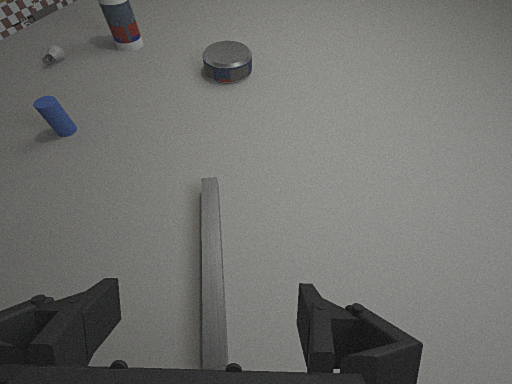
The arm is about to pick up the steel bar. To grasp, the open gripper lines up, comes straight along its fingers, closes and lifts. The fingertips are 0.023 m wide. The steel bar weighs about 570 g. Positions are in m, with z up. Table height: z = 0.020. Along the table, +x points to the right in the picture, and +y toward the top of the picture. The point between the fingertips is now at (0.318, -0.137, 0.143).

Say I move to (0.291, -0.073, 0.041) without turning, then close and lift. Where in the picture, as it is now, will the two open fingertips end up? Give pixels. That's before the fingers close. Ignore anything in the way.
(156, 251) and (247, 254)

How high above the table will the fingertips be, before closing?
0.021 m

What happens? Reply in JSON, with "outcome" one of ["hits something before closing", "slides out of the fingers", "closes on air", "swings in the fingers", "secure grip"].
{"outcome": "secure grip"}
